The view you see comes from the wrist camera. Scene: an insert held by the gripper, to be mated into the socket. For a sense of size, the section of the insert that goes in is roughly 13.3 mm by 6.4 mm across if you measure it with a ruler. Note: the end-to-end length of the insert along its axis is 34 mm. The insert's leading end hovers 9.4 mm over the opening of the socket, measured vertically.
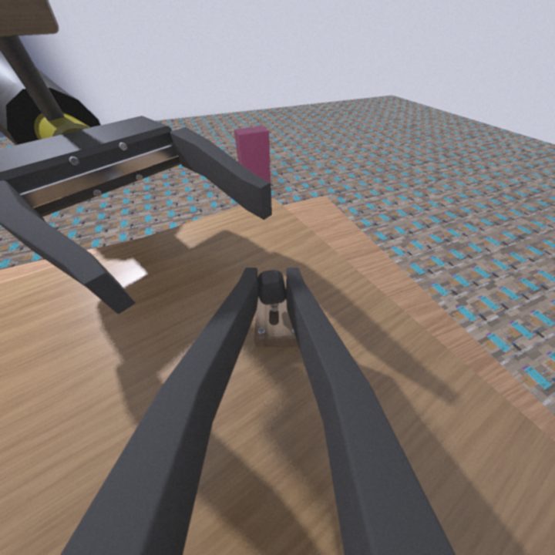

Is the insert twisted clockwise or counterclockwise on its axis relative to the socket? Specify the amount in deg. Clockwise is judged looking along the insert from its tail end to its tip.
7° counterclockwise

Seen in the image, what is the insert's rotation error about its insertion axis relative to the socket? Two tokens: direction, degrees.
anticlockwise 7

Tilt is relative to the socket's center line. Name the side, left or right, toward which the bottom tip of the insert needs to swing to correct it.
left

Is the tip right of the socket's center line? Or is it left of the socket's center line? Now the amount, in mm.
0 mm

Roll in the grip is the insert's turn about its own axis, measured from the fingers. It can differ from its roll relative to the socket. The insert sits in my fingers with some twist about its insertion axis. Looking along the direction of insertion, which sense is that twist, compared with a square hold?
Counterclockwise

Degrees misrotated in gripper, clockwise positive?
-7°

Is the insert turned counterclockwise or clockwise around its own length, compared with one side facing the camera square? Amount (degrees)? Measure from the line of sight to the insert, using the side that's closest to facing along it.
1° clockwise

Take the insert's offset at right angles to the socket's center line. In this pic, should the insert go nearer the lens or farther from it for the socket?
Nearer

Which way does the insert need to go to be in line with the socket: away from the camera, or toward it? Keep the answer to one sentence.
It needs to go toward the camera.

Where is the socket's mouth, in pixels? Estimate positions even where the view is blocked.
(274, 316)

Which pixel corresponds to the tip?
(274, 304)

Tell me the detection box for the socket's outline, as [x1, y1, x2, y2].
[268, 308, 279, 325]

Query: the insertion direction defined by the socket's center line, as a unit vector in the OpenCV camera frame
[0.00, 0.64, 0.77]

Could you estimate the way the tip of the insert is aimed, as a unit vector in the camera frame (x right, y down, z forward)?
[0.07, 0.64, 0.77]

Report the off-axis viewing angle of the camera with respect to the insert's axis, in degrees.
33

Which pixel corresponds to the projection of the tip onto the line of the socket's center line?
(273, 310)

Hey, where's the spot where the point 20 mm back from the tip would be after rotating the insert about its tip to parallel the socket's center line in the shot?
(274, 289)

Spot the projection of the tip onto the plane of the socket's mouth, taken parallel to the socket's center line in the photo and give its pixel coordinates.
(274, 310)

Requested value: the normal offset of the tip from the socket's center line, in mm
6
